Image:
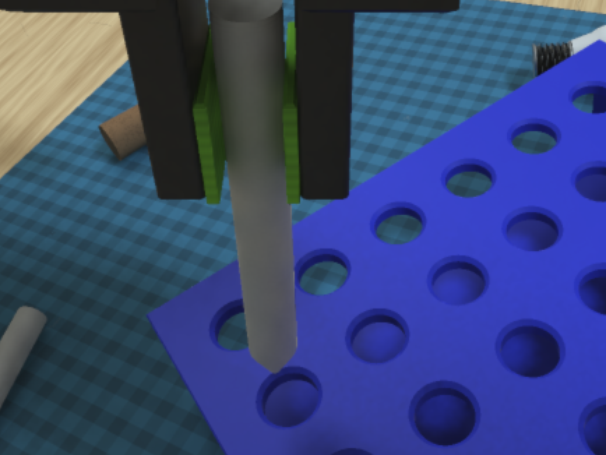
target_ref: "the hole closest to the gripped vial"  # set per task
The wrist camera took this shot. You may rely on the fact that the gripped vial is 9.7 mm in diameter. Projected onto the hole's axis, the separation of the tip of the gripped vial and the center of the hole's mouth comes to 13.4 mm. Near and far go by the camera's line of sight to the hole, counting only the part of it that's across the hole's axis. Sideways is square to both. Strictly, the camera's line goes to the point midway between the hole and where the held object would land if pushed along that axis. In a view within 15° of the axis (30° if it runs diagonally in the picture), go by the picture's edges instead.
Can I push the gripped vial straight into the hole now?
No. Tilt the gripped vial's tail end 9° to the left and 4° further from the camera, pivoting on its leading end. Then slide it straight in.
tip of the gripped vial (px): (274, 367)
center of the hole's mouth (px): (289, 396)
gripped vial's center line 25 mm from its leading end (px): (269, 295)
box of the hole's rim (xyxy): [260, 370, 317, 424]
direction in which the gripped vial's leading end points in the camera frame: [-0.01, 0.75, 0.66]
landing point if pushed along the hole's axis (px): (288, 400)
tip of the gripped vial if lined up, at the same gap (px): (275, 363)
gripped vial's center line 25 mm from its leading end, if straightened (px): (245, 296)
